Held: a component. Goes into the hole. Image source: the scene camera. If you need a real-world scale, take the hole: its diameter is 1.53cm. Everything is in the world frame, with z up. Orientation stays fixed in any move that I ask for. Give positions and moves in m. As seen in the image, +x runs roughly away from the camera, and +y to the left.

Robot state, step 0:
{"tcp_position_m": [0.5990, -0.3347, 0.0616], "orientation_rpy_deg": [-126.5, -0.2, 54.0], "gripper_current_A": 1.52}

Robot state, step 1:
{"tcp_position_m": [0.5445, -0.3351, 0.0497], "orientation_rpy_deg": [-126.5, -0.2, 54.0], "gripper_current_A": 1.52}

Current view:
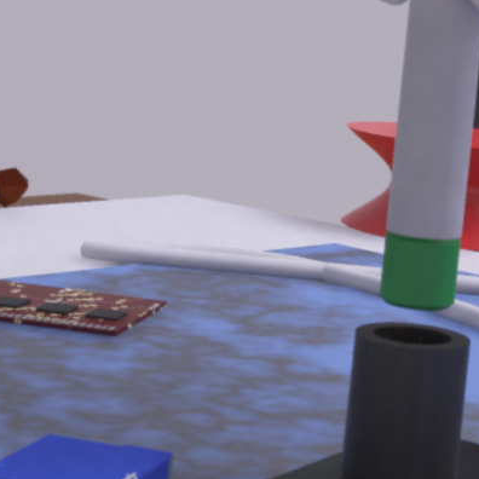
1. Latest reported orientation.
[-126.5, -0.2, 54.0]
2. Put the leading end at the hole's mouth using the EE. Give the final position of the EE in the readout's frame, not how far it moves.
[0.5444, -0.3351, 0.0436]
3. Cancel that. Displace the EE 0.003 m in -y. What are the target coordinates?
[0.5445, -0.3381, 0.0497]
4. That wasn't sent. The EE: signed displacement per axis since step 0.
[-0.0545, -0.0004, -0.0119]
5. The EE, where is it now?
[0.5445, -0.3351, 0.0497]
